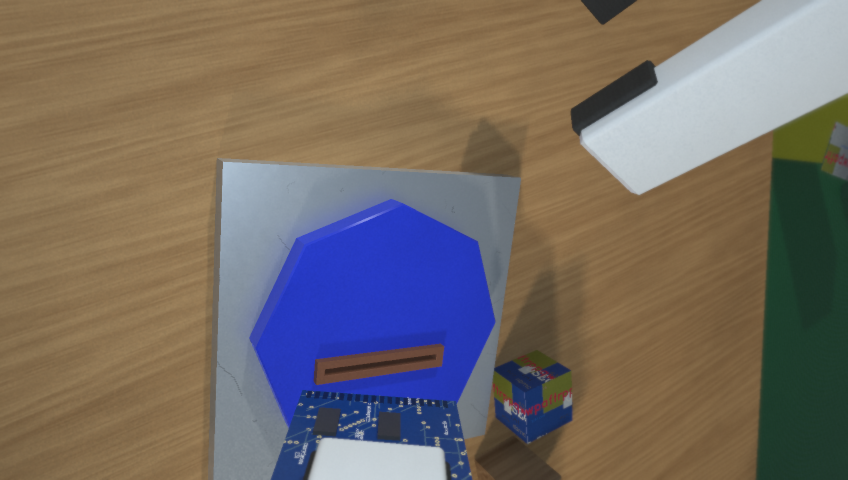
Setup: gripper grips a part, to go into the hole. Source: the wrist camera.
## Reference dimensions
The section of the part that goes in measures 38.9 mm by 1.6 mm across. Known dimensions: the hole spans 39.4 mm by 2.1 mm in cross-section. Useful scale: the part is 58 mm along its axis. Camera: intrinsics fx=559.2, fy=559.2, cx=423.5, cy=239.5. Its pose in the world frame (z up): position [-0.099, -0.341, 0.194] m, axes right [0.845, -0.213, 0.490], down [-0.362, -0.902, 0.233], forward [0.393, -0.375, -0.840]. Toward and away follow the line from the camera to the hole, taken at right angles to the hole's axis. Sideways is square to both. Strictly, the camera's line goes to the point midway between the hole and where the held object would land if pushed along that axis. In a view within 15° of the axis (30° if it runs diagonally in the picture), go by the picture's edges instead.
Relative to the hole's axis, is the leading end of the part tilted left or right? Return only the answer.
Right
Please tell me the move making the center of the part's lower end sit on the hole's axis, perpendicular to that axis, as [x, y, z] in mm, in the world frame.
[13.3, -13.3, 0.0]
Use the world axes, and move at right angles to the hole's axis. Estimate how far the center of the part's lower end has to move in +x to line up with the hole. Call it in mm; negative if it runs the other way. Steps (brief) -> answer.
Move right ≈ 7.3 mm, along [0.93, 0.38, 0.00]
Move away from the camera ≈ 17.4 mm, along [0.38, -0.93, 0.00]
x: 7.3 × 0.93 + 17.4 × 0.38 = 13.4 mm
Final answer: 13.4
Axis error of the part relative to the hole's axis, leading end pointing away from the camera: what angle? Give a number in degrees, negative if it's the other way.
20
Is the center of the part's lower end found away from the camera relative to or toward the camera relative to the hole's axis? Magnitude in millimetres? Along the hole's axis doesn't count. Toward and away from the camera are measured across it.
Toward, 17.4 mm
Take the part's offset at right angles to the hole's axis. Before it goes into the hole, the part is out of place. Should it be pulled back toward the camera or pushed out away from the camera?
Pushed out
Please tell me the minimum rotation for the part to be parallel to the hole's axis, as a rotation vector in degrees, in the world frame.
[10, 25, 0]
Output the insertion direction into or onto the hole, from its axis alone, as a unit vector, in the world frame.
[0.00, 0.00, -1.00]
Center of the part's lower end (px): [379, 398]
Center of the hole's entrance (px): [384, 364]
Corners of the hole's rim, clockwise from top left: [325, 369], [436, 354], [436, 360], [325, 376]
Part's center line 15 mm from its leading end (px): [377, 429]
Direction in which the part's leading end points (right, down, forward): [-0.05, -0.21, 0.98]
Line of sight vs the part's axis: 28 deg
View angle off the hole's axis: 37 deg
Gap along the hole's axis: 32.0 mm
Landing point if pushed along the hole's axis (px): [334, 348]
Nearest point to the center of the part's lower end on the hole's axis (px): [434, 413]
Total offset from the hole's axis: 18.9 mm
